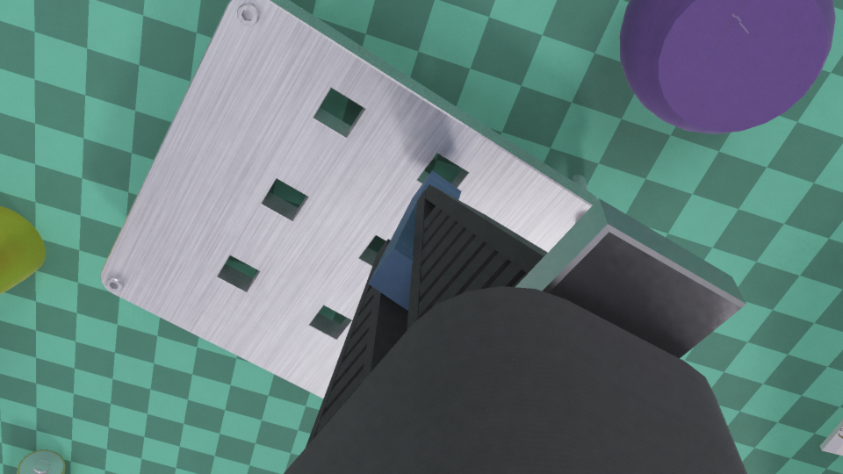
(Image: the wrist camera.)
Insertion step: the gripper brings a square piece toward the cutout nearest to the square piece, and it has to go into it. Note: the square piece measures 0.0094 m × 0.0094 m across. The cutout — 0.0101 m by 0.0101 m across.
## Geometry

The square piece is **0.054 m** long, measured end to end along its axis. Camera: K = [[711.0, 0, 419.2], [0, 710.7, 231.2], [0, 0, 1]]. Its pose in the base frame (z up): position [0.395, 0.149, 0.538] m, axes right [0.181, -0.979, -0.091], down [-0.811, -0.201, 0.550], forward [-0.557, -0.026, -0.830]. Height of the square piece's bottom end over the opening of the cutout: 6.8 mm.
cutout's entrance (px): (442, 176)
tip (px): (436, 194)
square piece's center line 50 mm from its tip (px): (404, 272)
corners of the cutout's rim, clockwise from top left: (437, 153), (468, 172), (447, 199), (416, 180)
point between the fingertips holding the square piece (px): (429, 234)
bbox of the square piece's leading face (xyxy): [412, 170, 461, 218]
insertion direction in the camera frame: [0.09, -0.55, 0.83]
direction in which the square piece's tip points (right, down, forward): [0.15, -0.36, 0.92]
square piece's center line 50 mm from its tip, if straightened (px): (419, 318)
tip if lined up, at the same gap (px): (440, 189)
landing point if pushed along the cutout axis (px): (438, 181)
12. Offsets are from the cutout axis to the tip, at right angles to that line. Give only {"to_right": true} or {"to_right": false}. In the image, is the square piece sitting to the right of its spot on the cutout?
{"to_right": false}
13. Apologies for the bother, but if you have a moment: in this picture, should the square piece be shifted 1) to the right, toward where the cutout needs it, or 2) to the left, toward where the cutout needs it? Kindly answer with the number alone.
1
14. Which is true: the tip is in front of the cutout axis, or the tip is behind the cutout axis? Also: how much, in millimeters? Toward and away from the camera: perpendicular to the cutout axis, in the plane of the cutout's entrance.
behind, 1.8 mm
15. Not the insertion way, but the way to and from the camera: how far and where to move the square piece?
1.8 mm closer to the camera
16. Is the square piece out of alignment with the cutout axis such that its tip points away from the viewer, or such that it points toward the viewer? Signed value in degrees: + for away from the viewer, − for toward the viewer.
12
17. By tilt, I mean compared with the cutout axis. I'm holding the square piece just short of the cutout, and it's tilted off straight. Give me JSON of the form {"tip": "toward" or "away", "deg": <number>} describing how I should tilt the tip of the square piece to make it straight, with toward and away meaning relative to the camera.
{"tip": "toward", "deg": 12}
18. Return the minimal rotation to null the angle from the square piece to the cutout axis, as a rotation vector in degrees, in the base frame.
[6, -11, 0]
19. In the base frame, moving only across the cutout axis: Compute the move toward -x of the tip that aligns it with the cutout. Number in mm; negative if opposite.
-1.9
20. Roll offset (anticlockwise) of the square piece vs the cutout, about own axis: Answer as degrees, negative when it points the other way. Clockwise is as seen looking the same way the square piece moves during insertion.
0
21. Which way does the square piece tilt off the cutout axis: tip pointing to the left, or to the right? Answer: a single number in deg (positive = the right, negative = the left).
5
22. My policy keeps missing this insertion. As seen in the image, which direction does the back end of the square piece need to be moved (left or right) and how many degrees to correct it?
Right, 5 degrees
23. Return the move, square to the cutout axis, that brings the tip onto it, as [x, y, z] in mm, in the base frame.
[1.9, -0.8, 0.0]
